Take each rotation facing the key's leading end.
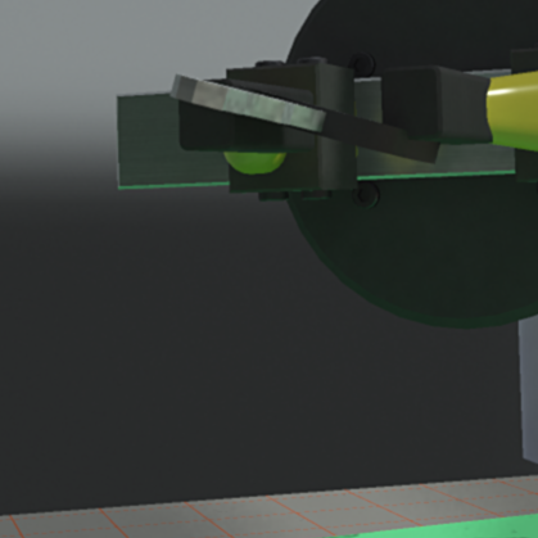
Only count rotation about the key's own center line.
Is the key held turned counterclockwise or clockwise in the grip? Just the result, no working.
clockwise

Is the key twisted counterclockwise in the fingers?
no
